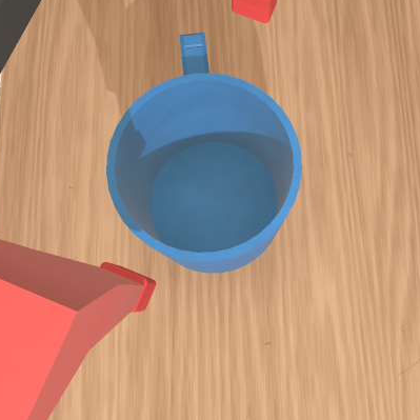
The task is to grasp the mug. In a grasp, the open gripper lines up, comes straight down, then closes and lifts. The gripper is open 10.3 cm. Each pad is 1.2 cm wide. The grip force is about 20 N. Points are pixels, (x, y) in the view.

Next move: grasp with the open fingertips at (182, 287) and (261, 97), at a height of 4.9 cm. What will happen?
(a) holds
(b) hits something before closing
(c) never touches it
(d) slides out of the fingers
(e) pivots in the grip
a
